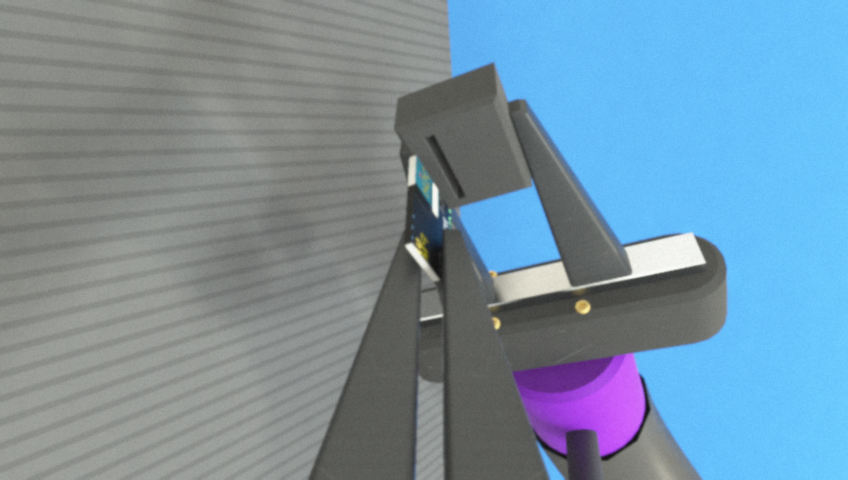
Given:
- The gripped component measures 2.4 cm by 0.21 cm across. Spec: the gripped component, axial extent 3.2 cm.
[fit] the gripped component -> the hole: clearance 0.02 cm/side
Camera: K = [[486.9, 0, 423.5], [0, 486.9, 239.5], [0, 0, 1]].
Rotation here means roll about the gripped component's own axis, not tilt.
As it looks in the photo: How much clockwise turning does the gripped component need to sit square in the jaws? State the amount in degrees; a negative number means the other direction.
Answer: 26
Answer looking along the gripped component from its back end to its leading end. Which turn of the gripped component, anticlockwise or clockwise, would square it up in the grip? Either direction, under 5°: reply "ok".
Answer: Clockwise
